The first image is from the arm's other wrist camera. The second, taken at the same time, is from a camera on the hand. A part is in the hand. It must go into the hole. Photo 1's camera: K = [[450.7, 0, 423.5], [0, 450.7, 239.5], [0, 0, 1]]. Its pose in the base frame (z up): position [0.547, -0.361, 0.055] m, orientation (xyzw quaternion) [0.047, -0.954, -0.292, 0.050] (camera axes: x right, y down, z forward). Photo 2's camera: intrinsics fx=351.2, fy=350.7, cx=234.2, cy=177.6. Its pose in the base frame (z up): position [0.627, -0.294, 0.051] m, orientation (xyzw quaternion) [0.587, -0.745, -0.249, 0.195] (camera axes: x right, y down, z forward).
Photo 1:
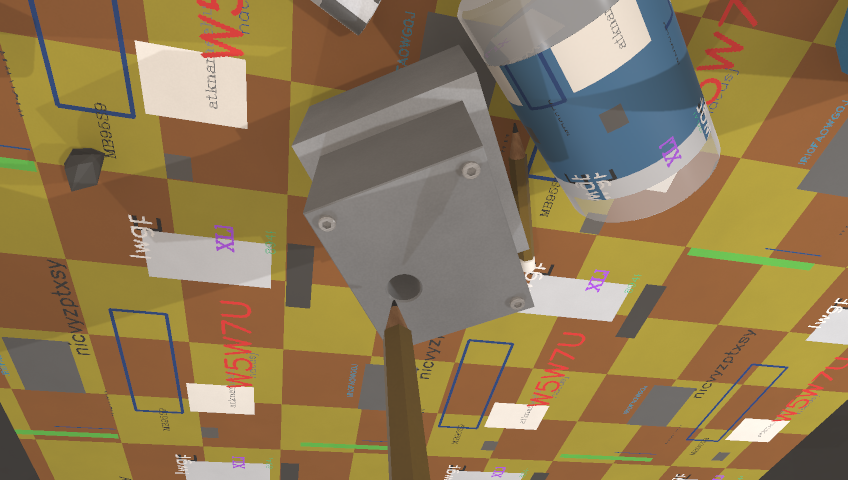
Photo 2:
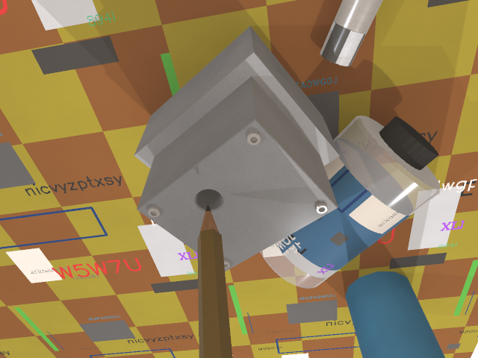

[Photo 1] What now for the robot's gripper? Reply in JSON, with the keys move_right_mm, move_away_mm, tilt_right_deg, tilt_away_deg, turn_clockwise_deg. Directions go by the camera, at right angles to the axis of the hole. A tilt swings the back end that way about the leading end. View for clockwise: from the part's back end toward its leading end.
{"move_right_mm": 3.5, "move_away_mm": 1.5, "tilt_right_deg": -2, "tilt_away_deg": 5, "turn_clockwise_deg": 0}
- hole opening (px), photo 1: [403, 288]
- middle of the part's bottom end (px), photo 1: [394, 301]
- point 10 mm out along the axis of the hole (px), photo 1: [404, 308]
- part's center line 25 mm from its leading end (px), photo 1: [398, 354]
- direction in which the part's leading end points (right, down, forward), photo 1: [-0.11, -0.48, 0.87]
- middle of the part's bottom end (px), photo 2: [207, 206]
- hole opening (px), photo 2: [209, 200]
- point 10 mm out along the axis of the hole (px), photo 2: [207, 216]
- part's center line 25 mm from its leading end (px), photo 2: [210, 253]
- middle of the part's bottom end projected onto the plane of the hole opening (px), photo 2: [209, 193]
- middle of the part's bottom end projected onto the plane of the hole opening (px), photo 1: [393, 285]
